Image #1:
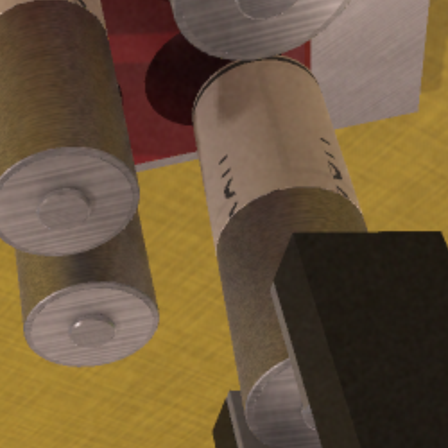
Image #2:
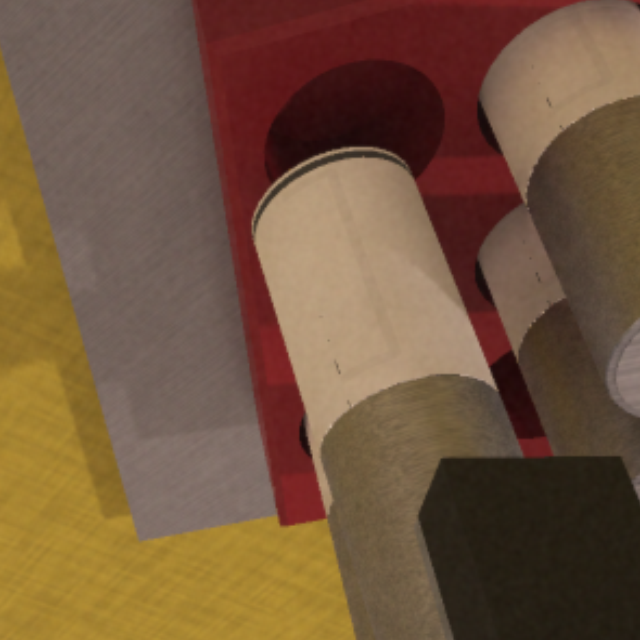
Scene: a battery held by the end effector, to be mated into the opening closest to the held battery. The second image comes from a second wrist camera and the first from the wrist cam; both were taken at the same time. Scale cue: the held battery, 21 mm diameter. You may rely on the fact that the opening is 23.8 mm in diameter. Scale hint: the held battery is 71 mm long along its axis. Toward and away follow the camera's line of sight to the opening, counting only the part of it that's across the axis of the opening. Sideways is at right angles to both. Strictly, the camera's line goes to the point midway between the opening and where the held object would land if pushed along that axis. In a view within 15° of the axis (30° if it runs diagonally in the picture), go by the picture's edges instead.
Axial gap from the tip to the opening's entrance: 12 mm

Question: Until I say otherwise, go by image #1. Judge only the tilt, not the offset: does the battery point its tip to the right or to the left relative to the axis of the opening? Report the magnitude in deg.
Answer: Right, 2°
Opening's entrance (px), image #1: [212, 74]
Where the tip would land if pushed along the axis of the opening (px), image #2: [315, 155]
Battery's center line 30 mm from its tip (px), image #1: [282, 215]
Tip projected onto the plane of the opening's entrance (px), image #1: [241, 64]
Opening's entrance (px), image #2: [353, 140]
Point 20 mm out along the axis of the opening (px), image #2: [383, 232]

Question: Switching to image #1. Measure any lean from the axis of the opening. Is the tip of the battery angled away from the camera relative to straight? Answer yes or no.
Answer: yes
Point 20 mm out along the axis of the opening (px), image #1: [234, 150]
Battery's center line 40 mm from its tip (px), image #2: [416, 451]
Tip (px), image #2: [331, 208]
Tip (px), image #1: [255, 108]

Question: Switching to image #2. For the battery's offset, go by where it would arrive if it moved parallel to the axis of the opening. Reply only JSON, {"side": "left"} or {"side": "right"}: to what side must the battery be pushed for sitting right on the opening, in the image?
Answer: {"side": "right"}

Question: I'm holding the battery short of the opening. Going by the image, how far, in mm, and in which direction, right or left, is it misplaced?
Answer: 5 mm, left
